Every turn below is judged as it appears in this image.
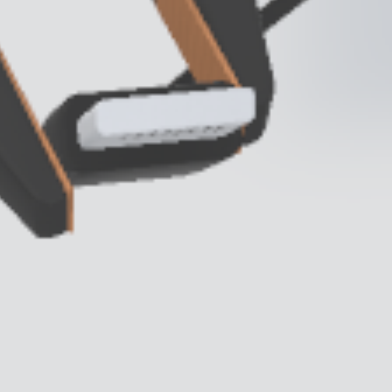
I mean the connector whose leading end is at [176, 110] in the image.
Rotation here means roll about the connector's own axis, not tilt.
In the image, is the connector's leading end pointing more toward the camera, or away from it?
toward
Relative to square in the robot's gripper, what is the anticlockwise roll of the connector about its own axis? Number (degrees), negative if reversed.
-18
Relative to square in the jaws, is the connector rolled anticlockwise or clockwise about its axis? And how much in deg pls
18° clockwise
